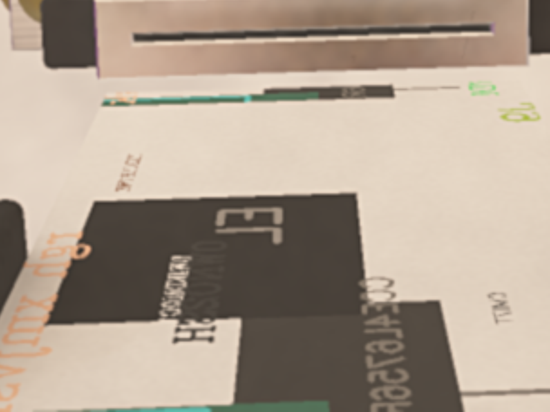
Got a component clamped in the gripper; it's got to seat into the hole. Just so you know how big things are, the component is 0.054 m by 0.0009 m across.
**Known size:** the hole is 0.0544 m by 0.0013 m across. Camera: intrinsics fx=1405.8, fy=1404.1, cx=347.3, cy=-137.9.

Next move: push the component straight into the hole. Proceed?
Yes. It's lined up and straight, so push it straight in.
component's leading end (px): [314, 89]
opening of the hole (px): [313, 33]
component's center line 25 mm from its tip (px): [316, 153]
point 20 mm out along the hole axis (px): [314, 70]
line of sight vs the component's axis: 17°
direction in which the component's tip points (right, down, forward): [-0.03, -0.13, 0.99]
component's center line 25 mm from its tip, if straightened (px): [316, 153]
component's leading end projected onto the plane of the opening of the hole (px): [313, 33]
